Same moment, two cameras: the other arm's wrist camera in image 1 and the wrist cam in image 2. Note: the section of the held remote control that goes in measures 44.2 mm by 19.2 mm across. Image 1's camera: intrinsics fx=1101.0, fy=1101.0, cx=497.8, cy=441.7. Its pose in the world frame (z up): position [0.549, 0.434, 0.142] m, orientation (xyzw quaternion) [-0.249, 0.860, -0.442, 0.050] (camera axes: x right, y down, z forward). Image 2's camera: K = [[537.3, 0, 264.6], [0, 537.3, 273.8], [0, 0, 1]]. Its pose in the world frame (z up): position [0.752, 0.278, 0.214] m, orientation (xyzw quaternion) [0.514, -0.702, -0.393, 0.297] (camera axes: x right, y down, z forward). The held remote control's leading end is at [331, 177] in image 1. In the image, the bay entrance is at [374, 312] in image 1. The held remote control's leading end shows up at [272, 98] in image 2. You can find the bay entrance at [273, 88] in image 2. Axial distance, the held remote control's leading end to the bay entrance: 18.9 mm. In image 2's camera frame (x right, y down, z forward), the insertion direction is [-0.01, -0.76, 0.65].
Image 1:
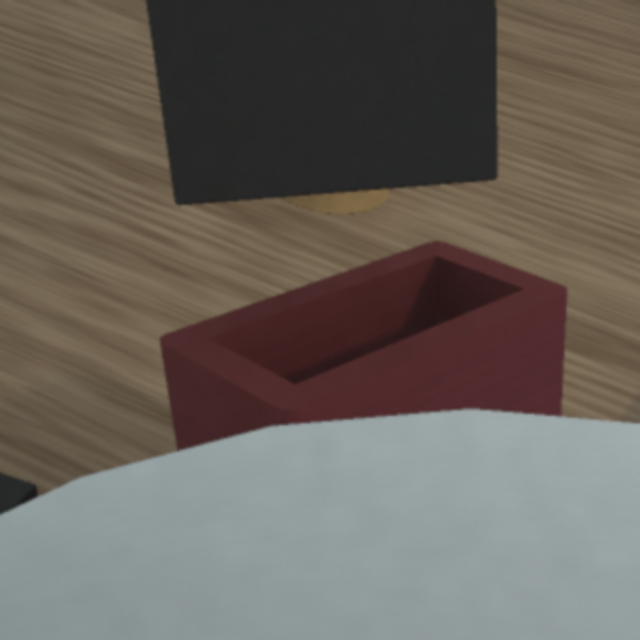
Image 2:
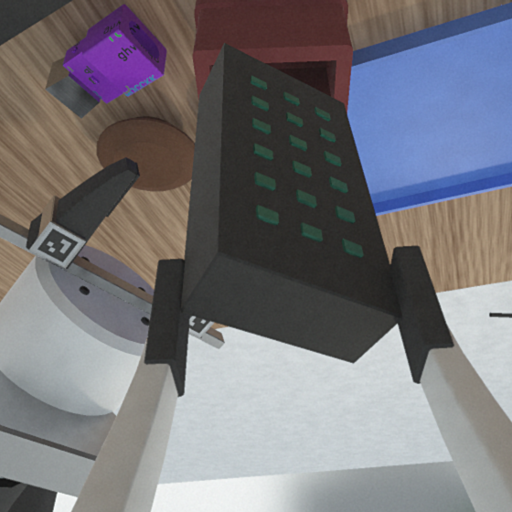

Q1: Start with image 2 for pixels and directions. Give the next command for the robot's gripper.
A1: Tilt the held remote control's rear end 4° to the far side, pivoting on its tip. Turn it 30° counterclockwise, as seen from its rear end. Move the held remote control 7.5 mm to the far side. Then guide it straight in.
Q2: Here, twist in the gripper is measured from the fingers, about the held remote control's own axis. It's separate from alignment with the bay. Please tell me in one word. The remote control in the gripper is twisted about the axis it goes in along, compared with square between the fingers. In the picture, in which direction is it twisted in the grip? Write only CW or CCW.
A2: CW
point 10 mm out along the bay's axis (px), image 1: [371, 248]
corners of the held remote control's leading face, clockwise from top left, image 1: [174, 174], [461, 153], [493, 180], [178, 205]
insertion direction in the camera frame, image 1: [-0.01, 0.86, 0.51]
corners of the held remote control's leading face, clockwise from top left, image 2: [225, 44], [342, 103], [313, 145], [201, 93]
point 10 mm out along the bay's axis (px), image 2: [273, 103]
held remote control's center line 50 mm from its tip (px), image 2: [281, 190]
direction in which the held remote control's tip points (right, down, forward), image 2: [-0.04, -0.72, 0.70]
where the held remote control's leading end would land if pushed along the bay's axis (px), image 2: [271, 69]
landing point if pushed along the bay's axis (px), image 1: [339, 298]
